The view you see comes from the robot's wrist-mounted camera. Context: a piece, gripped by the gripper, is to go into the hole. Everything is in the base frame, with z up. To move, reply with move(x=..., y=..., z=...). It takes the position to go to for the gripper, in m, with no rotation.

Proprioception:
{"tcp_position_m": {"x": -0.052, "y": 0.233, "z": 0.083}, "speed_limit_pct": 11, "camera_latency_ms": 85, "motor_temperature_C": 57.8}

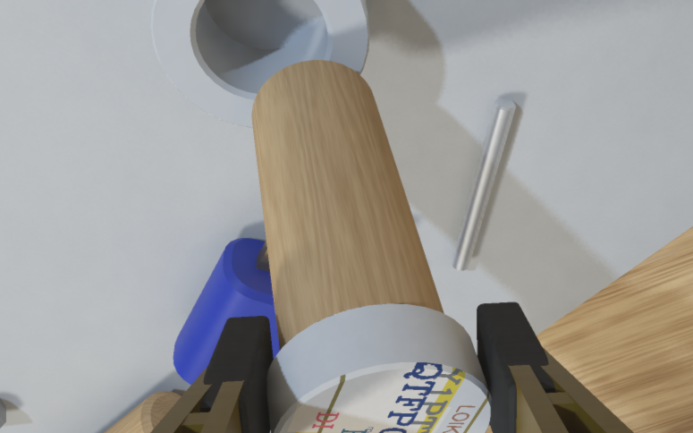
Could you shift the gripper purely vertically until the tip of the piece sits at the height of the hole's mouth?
move(x=-0.052, y=0.233, z=0.080)
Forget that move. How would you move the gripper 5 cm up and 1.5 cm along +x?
move(x=-0.037, y=0.233, z=0.133)
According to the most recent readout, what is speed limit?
11%
